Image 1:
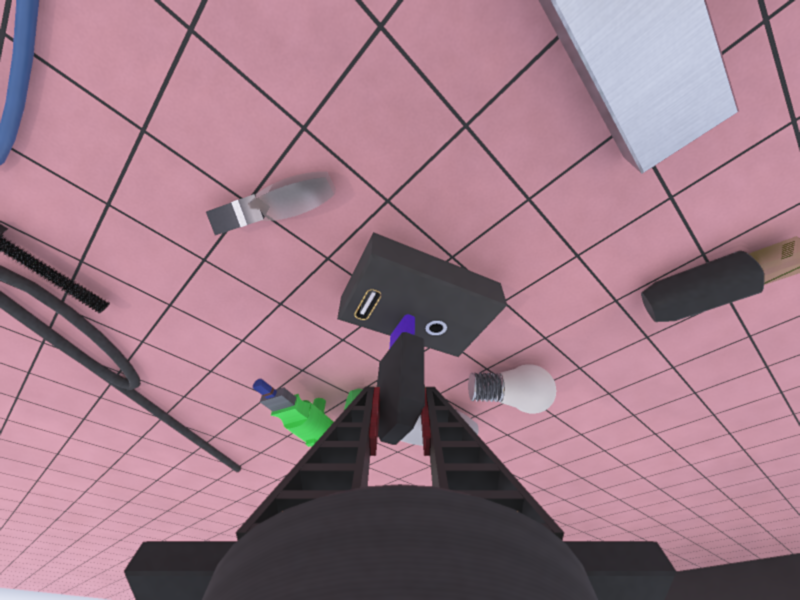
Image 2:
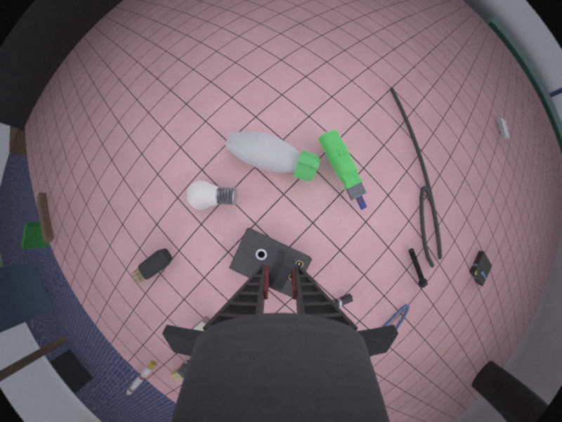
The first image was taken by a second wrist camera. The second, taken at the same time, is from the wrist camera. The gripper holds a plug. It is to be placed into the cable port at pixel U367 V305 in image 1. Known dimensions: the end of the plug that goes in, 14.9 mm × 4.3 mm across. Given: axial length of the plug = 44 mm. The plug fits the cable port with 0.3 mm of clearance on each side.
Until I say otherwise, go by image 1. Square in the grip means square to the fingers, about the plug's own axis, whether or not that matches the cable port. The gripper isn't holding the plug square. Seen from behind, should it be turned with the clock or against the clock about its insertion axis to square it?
It should be turned against the clock.

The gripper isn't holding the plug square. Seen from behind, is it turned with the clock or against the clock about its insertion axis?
It's turned with the clock.

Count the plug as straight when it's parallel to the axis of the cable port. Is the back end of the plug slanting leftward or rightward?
It slants leftward.

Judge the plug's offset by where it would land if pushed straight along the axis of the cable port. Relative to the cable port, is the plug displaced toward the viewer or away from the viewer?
Away from the viewer

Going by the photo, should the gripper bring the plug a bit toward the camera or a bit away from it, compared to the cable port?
A bit toward the camera, 9.0 mm.

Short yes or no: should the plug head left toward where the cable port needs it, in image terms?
Yes

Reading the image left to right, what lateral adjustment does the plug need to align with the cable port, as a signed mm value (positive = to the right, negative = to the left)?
-13.4 mm
